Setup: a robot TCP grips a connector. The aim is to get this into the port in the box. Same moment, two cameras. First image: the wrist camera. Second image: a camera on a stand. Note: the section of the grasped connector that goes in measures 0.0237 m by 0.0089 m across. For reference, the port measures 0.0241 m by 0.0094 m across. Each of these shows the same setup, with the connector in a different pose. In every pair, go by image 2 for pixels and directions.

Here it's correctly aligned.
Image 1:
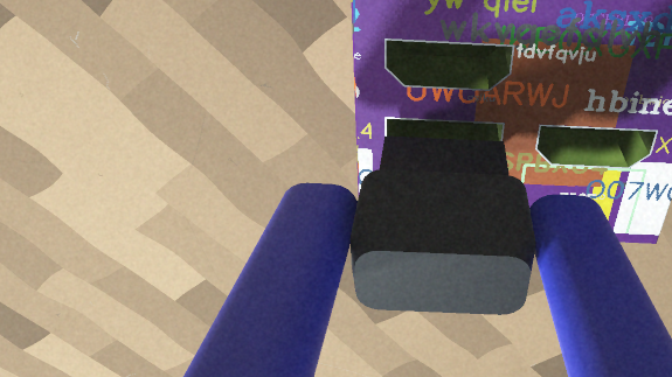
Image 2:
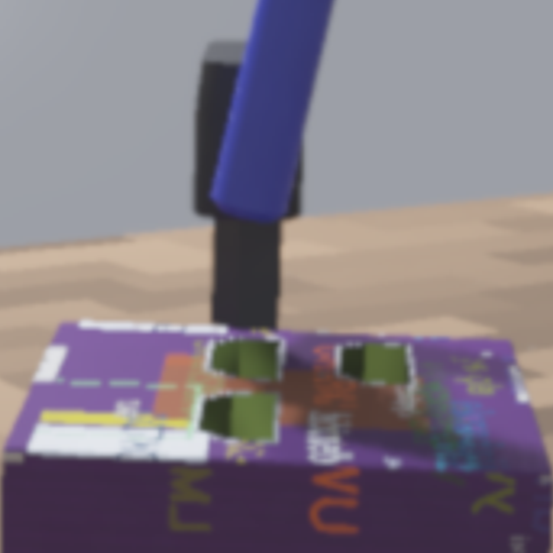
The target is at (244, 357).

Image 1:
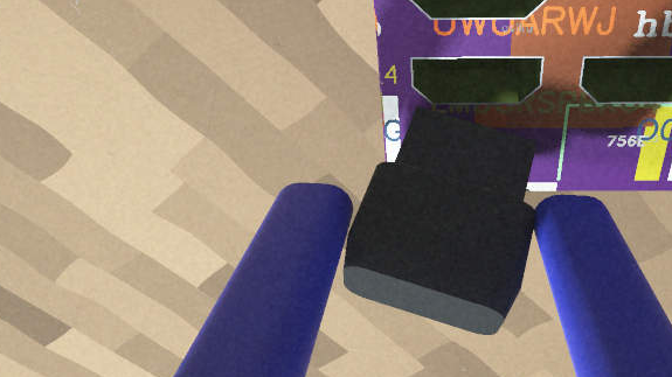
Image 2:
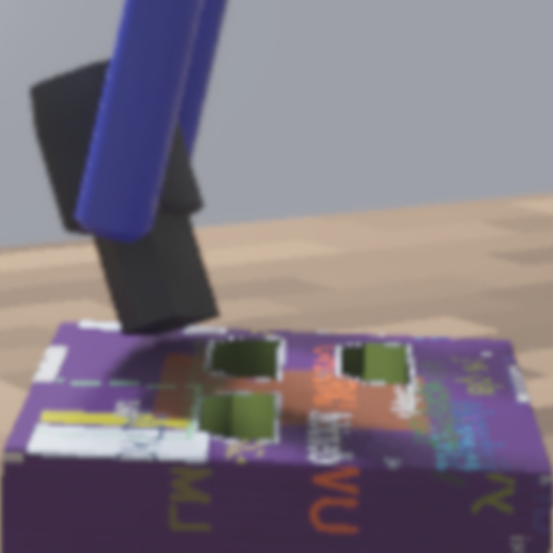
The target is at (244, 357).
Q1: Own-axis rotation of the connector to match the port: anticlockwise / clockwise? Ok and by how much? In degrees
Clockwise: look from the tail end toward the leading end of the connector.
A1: Anticlockwise, 10°

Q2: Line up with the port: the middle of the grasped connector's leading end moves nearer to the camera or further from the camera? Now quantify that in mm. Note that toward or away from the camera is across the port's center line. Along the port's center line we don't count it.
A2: Nearer, 0.9 mm

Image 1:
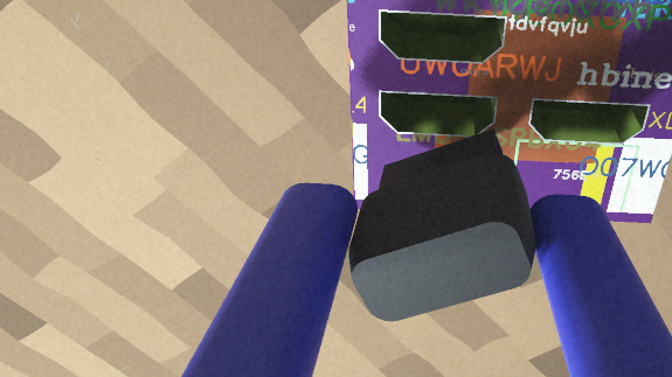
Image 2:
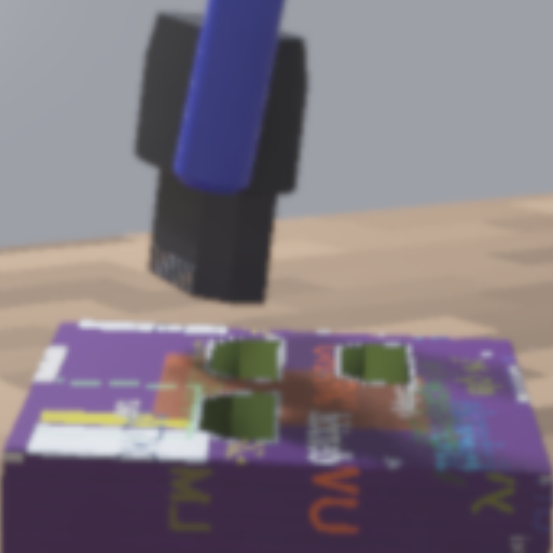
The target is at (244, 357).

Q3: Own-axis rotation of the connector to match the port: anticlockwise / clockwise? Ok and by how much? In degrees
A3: Clockwise, 24°

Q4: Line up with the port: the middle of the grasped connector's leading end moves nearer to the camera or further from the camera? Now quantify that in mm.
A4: Further, 2.1 mm

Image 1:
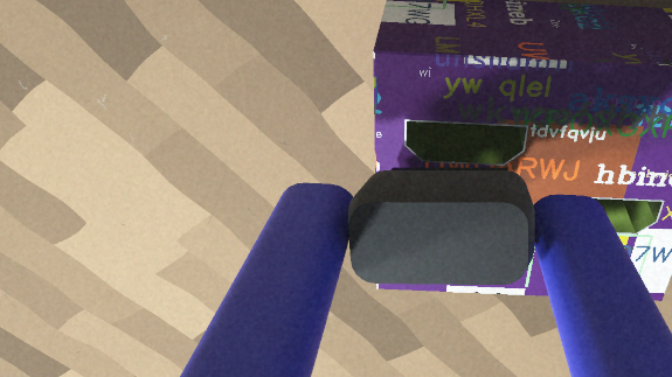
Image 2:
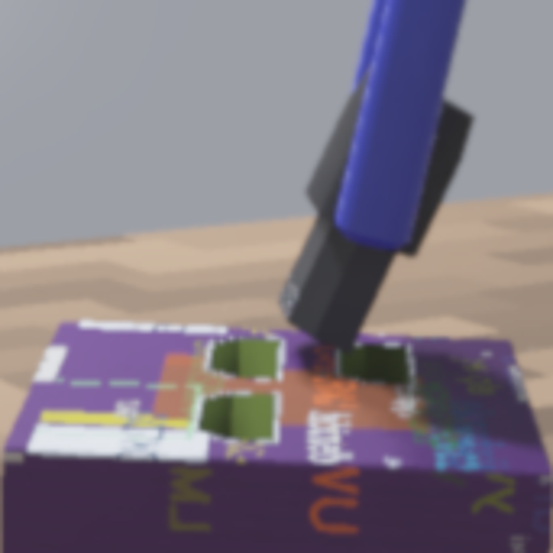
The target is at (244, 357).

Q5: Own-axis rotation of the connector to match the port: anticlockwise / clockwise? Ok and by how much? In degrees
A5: Clockwise, 5°

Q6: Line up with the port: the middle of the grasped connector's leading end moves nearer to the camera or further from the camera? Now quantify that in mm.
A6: Nearer, 2.5 mm
